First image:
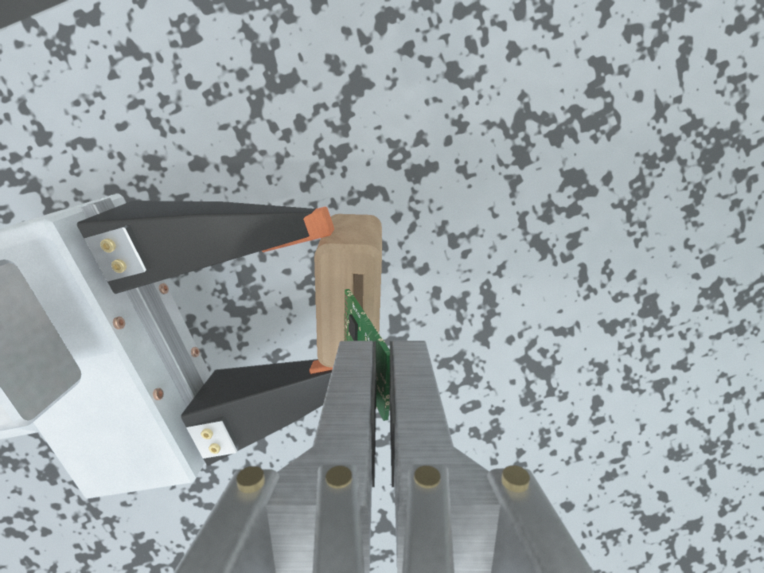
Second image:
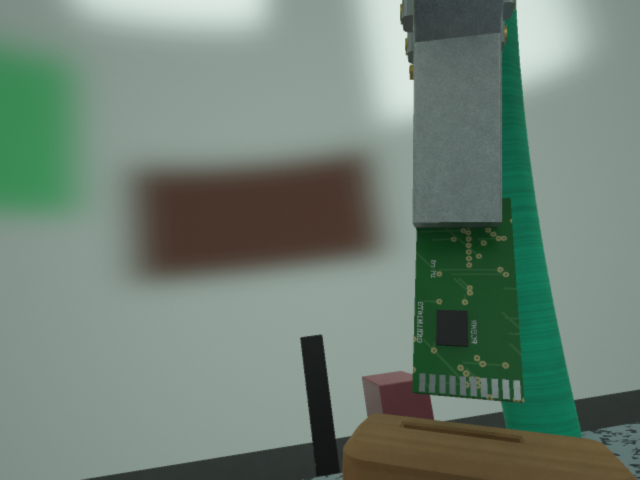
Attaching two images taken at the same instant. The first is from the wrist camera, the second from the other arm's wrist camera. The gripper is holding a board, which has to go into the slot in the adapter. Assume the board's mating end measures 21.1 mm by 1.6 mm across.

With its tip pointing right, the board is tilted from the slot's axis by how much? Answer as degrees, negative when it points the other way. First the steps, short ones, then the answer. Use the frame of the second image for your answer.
Tip at (466, 397)
30 mm back along its center line: (463, 258)
If it were straight, that would be at (466, 248)
The difference has a component of 2.3 px left
At about 4.86 px/mm, that's 2.3 / 4.86 = 0.5 mm
Its tail end leans asin(0.5 / 30) = 1° that way, so its tip points right
Answer: 1

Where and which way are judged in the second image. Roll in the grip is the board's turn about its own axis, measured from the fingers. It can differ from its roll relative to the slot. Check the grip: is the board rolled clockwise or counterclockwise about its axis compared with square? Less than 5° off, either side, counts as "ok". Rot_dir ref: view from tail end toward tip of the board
ok

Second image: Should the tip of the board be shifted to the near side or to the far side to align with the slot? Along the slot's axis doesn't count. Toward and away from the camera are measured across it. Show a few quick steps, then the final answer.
The second image: tip at (466, 397), slot at (459, 431)
The first image: tip at (346, 316), slot at (357, 303)
Let g be the gap along the axis, d the offset away from the second image's camera, and s the offset to the right in the second image
s ≈ 1.3 mm
In the second image it looks 6.4 mm out along the axis: 0.96 g + 0.3 d = 6.4
In the first image it looks -3.5 mm across the axis (right is positive): 1.0 d + 0.08 s = -3.5
Solving: g = 7.8 mm, d = -3.6 mm
Answer: far side

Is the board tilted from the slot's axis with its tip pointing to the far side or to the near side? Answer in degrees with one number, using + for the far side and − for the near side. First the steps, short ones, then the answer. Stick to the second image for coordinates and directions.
If it were straight, the board would be seen about 77° from end-on
It's seen about 95° from end-on
Its tail end leans 95 - 77 = 18° to the far side, so its tip points to the near side
Answer: -18

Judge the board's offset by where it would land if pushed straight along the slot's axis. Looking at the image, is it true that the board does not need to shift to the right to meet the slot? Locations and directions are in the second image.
Yes

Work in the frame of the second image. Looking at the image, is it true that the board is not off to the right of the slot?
No
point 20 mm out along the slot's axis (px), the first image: (355, 330)
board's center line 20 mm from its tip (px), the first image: (362, 344)
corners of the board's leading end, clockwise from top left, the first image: (344, 289), (349, 288), (348, 342), (343, 343)
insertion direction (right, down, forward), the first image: [0.00, -0.40, 0.92]
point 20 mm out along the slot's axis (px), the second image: (459, 333)
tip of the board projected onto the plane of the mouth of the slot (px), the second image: (466, 438)
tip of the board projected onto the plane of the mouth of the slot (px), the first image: (347, 306)

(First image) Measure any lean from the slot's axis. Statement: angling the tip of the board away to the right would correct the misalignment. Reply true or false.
true

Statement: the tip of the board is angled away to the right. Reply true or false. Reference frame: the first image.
false

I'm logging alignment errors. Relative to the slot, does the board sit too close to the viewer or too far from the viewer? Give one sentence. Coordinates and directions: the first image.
It sits too far from the viewer.
